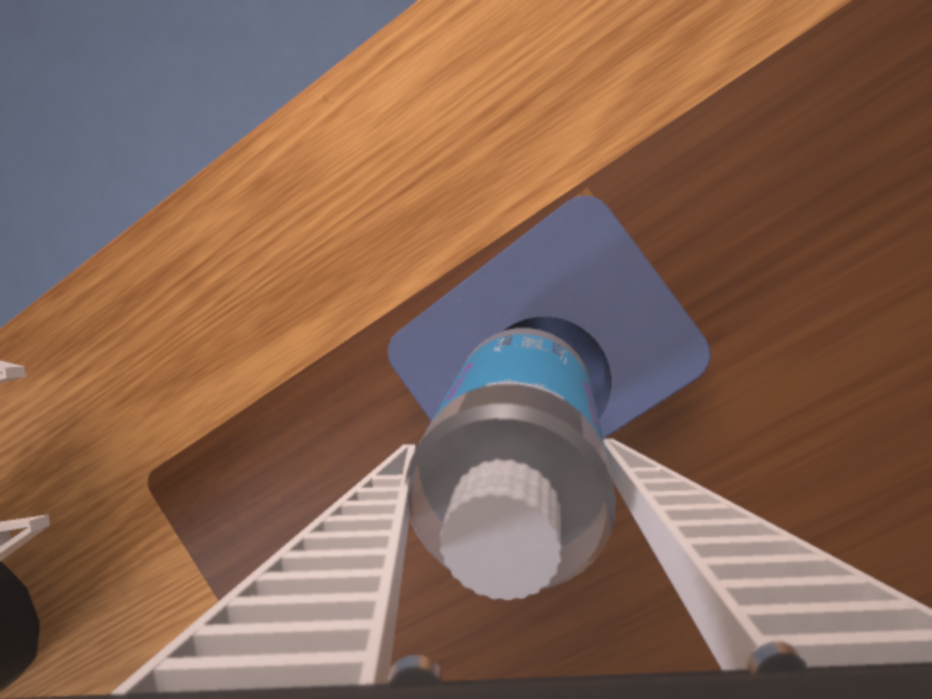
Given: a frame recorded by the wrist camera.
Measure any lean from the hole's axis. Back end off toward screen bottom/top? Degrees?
Toward screen bottom, 8.8°
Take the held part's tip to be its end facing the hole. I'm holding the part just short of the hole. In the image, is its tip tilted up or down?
Up
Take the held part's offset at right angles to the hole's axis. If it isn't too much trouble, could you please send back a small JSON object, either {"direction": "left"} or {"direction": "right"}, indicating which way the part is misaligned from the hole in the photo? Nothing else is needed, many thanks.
{"direction": "left"}
